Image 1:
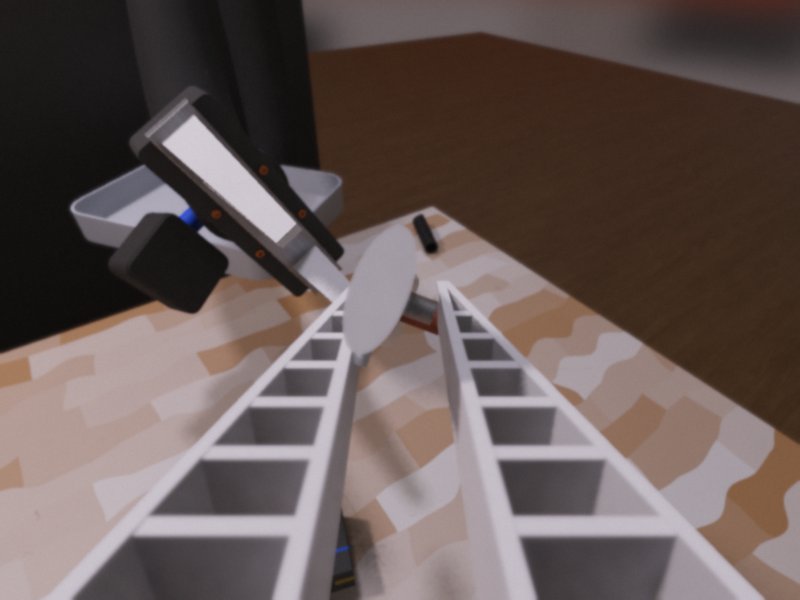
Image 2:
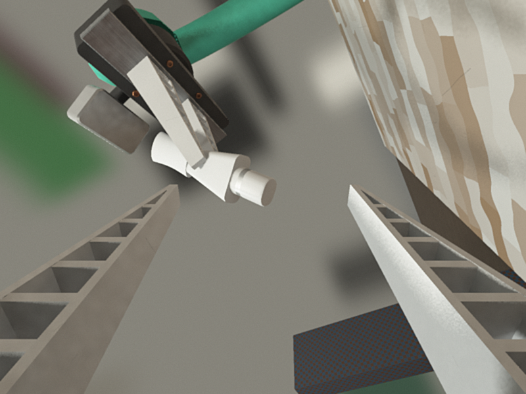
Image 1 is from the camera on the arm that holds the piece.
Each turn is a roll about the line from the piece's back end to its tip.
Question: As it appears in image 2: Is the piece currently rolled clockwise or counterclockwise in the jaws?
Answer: Counterclockwise
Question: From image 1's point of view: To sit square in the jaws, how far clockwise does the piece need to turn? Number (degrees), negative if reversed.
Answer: -21
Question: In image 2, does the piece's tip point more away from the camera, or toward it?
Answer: Toward
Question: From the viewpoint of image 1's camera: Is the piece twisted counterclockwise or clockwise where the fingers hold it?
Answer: Clockwise
